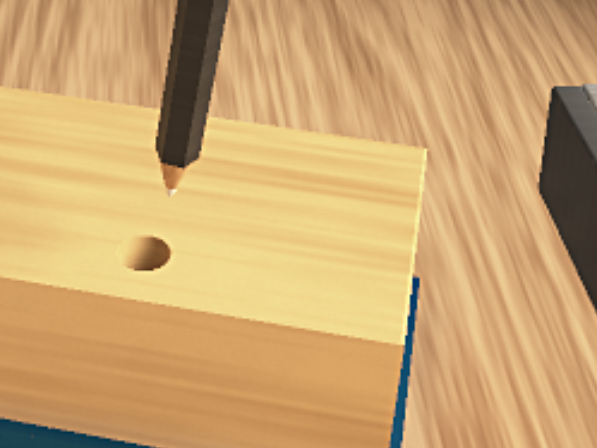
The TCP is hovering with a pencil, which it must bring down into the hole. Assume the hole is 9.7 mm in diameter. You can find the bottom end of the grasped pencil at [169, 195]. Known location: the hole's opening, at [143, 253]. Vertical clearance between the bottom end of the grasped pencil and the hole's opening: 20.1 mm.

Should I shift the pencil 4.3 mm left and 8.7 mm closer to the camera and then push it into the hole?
Not yet. That move goes the wrong way. Tilt the pencil's top 6° left and 9° farther from the camera, pivoting on its lower end. Shift the pencil 4.3 mm left and 8.7 mm farther from the camera. Then slide it straight in.
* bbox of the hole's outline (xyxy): [117, 235, 170, 271]
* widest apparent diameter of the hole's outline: 54 px
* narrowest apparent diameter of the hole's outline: 36 px
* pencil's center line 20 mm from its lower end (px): [184, 107]
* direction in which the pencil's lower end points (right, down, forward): [-0.13, 0.75, 0.65]
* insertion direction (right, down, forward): [-0.03, 0.84, 0.54]
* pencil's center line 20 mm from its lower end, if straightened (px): [171, 94]
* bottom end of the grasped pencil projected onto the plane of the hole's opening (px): [168, 286]
